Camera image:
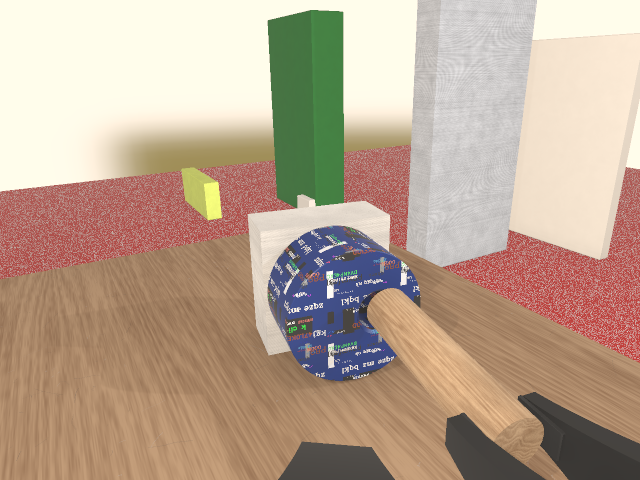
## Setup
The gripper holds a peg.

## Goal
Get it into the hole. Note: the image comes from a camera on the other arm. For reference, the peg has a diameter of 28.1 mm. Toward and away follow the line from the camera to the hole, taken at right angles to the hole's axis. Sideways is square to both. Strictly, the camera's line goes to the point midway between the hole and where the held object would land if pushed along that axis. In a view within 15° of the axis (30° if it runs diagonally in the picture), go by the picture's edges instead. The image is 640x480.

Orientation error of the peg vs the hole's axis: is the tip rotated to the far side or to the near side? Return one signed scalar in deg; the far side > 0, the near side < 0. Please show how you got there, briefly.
Tip at (387, 308)
50 mm back along its center line: (429, 353)
If it were straight, that would be at (430, 350)
The difference has a component of 2.5 px to the far side
At about 1.38 px/mm, that's 2.5 / 1.38 = 1.8 mm
Its tail end leans asin(1.8 / 50) = 2° that way, so its tip points to the near side
Answer: -2
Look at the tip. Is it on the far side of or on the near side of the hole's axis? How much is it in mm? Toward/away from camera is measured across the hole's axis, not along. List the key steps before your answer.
Tip at (387, 308), hole at (379, 311)
Gap along the axis ≈ 11.0 mm
Pushed straight in, it lands at (379, 300)
Its miss has a component of 7.6 px to the near side
Scale that way ≈ 1.24 px/mm
Offset = 7.6 / 1.24 = 6.1 mm
Answer: 6.1 mm to the near side
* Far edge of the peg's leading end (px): (399, 320)
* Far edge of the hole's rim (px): (391, 323)
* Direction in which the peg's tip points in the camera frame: [-0.34, -0.36, 0.87]
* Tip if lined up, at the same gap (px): (387, 319)
